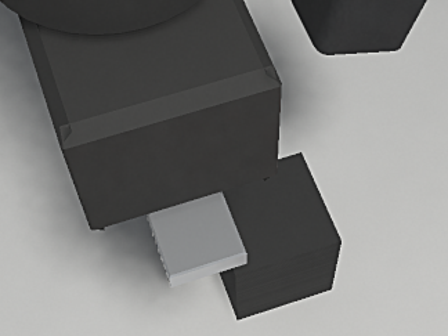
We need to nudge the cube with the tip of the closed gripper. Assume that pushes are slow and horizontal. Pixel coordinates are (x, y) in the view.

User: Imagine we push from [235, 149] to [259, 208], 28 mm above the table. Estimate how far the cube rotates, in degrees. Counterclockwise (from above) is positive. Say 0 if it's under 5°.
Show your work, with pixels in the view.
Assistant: In the view, it goes mostly down.
The center of mass is at [268, 238]. Projected to the push's height, it's at [268, 230].
The push's line passes through the center of mass.
Pushing down, through the center of mass, slides it with almost no turn.
Answer: 0
